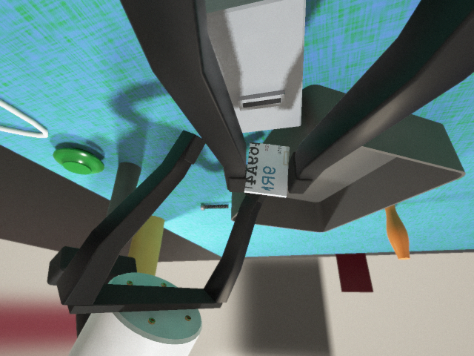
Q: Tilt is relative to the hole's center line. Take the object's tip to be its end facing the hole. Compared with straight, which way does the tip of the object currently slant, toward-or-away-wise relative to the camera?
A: Toward the camera
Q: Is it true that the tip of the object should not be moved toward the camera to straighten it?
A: Yes
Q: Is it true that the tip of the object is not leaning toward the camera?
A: No
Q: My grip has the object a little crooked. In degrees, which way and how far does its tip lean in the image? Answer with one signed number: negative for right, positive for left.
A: -7°
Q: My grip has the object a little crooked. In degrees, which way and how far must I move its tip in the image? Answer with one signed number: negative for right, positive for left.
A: 7°
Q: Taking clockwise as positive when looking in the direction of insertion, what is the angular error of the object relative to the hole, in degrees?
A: 13°
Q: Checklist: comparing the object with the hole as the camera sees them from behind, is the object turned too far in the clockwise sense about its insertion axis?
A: Yes
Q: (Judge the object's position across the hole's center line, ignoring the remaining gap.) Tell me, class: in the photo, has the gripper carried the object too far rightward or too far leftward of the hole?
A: It has carried it too far rightward.
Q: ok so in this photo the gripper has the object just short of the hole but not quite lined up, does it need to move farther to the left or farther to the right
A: farther to the left
